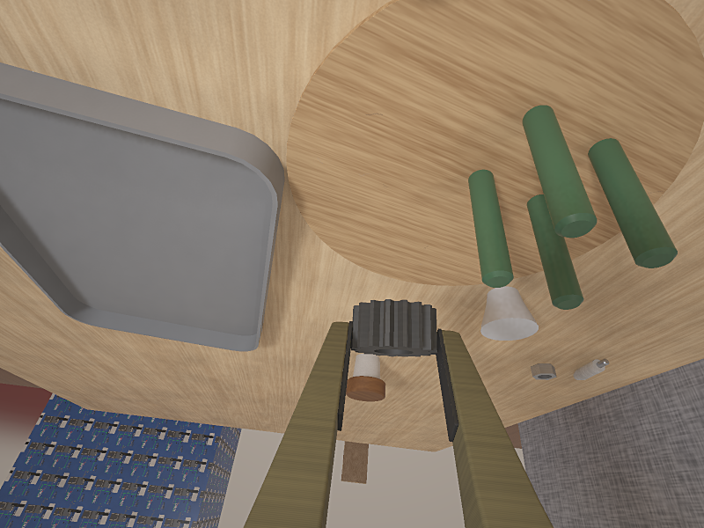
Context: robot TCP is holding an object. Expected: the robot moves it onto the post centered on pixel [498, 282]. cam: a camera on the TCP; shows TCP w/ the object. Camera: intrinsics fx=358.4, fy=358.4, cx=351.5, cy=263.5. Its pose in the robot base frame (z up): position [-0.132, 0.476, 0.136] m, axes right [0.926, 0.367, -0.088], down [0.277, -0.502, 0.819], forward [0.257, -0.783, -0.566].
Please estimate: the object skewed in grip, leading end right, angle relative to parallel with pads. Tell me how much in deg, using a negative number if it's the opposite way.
-2

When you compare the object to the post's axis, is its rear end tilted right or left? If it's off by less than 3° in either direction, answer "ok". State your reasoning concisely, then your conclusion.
Leading end at [394, 309]
10 mm back along its center line: [393, 337]
If it were straight, that would be at [393, 335]
The difference has a component of 0.8 px left
At about 2.87 px/mm, that's 0.8 / 2.87 = 0.3 mm
Its rear end leans asin(0.3 / 10) = 2° that way, so its leading end points right
=> ok

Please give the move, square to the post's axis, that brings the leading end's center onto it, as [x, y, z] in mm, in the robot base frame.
[35.3, 15.2, 0.0]

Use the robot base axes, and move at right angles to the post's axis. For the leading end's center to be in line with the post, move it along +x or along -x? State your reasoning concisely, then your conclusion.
Move right ≈ 37.5 mm, along [0.81, 0.59, 0.00]
Move to the far side ≈ 8.4 mm, along [0.59, -0.81, 0.00]
x: 37.5 × 0.81 + 8.4 × 0.59 = 35.3 mm
=> +x

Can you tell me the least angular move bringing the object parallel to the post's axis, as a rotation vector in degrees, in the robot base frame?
[-13, -7, 0]

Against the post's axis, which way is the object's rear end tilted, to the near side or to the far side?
Far side

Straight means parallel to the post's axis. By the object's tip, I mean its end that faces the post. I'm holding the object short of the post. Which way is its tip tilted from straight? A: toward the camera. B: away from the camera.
A

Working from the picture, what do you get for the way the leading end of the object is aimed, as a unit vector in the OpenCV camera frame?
[0.05, -0.94, 0.35]

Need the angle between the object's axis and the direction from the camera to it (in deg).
77

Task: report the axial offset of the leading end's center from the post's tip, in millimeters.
14.4

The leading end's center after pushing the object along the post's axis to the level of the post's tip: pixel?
[394, 276]
